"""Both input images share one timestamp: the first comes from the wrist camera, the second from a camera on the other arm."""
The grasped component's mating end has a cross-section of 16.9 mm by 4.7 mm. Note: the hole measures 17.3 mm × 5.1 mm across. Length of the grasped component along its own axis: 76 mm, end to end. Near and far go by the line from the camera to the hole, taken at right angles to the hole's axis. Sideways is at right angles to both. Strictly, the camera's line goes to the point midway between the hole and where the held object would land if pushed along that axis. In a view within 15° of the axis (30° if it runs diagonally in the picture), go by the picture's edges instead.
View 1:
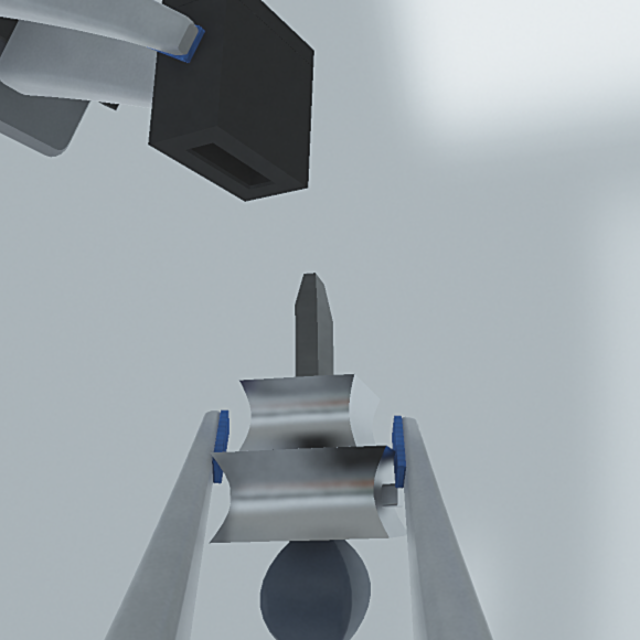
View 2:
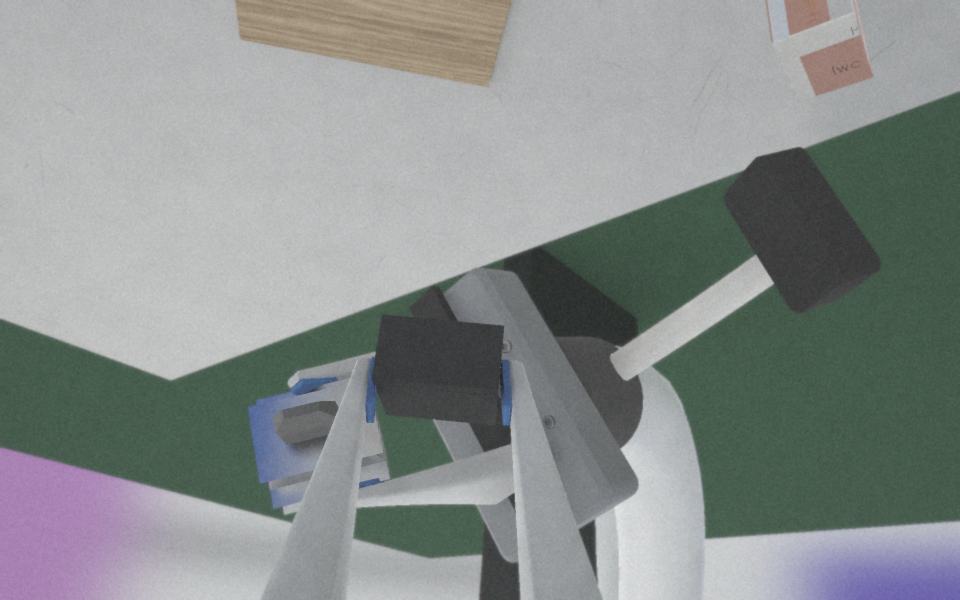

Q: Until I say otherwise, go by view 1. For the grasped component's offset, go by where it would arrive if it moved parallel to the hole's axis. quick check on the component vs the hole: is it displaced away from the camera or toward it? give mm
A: away from the camera, 33.6 mm
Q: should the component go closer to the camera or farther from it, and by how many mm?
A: closer to the camera, 33.6 mm
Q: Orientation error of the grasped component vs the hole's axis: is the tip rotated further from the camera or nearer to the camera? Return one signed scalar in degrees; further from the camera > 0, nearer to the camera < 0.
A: -1.1
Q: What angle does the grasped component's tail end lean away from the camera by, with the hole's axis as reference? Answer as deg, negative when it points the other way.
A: 1.1
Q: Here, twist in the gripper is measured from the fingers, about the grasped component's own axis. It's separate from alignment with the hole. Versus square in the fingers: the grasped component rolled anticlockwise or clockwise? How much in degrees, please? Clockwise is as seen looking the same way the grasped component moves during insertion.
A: Anticlockwise, 12.7 degrees
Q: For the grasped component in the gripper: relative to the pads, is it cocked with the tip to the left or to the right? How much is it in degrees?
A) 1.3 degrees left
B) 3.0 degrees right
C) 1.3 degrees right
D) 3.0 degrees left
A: D
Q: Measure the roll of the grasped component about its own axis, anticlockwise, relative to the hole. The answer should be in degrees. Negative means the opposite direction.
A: -20.3
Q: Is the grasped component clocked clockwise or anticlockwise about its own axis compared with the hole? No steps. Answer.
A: Clockwise
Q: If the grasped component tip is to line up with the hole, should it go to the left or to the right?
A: Left
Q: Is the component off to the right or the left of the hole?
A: It's off to the right.
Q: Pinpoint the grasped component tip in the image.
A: (314, 279)
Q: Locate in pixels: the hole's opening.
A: (232, 167)
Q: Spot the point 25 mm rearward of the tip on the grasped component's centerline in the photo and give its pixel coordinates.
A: (315, 393)
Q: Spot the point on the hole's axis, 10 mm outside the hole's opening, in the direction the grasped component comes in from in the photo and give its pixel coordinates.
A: (228, 219)
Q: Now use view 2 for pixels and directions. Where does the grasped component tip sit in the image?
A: (300, 410)
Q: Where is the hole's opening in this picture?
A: (444, 391)
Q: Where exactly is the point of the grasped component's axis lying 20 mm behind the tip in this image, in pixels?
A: (312, 426)
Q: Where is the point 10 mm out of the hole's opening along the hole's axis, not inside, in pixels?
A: (445, 402)
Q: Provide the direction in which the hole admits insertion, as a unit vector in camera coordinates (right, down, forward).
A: [0.01, -0.40, -0.92]
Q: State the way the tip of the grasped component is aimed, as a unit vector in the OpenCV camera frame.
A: [0.06, -0.37, -0.93]
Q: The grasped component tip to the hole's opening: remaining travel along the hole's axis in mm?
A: 9.2 mm
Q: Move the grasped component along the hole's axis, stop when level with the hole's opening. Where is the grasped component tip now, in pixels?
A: (293, 400)
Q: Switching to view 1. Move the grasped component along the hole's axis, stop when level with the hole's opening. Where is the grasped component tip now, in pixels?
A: (315, 239)
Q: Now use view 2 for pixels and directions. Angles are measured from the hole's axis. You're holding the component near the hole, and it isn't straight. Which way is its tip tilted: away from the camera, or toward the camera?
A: toward
